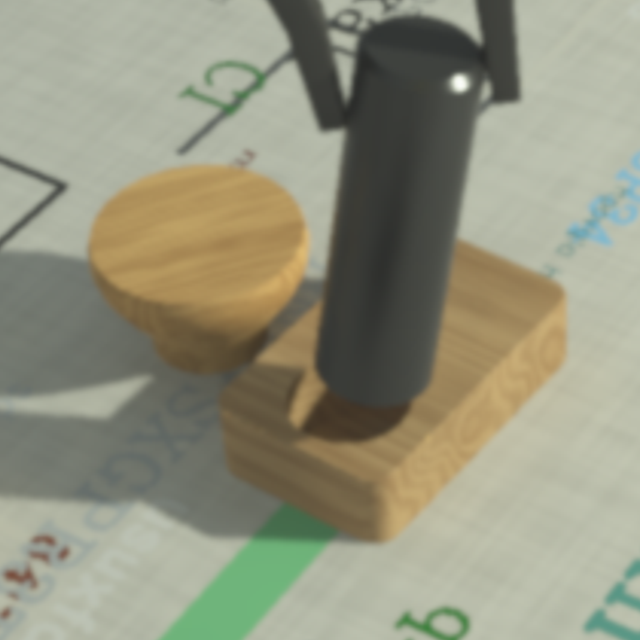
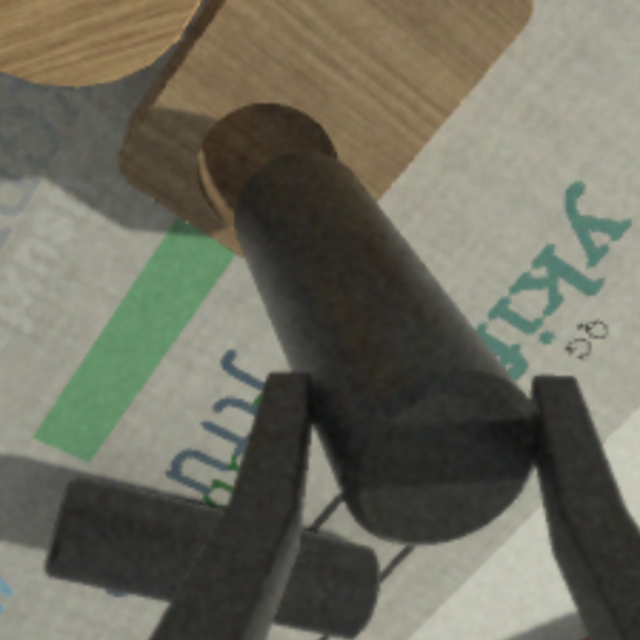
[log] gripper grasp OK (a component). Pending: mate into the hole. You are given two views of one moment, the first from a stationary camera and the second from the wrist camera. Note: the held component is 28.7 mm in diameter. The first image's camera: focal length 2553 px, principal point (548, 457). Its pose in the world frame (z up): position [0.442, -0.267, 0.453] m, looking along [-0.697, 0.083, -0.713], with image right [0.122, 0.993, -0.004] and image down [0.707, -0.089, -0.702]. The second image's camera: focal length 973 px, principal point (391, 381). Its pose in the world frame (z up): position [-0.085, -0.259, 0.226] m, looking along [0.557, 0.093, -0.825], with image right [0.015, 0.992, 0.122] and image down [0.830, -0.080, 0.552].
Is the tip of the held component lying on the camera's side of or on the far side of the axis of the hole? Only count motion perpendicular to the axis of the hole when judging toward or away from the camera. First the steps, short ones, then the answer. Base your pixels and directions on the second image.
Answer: The second image: tip at (300, 215), hole at (269, 172)
The first image: tip at (372, 372), hole at (349, 399)
Let g be the gap along the axis, d the offset away from the second image's camera, and s the offset to the right in the second image
s ≈ 6.0 mm
In the second image it looks 8.9 mm out along the axis: 0.37 g + 0.93 d - 0.03 s = 8.9
In the first image it looks 6.0 mm out along the axis: 0.72 g - 0.69 d + 0.01 s = 6.0
Solving: g = 12.7 mm, d = 4.7 mm
Answer: far side
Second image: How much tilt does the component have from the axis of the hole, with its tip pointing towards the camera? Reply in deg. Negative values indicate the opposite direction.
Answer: -2
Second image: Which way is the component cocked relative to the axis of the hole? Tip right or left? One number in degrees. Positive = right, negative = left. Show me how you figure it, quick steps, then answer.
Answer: Tip at (300, 215)
50 mm back along its center line: (363, 324)
If it were straight, that would be at (313, 338)
The difference has a component of 50.4 px right
At about 5.93 px/mm, that's 50.4 / 5.93 = 8.5 mm
Its tail end leans asin(8.5 / 50) = 10° that way, so its tip points left
Answer: -10
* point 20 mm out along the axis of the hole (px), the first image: (344, 338)
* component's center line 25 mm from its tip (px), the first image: (385, 290)
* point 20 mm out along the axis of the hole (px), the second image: (271, 210)
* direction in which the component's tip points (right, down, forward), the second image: [-0.29, -0.50, 0.81]
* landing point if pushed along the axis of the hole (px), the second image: (298, 191)
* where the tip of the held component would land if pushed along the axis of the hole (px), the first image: (375, 410)
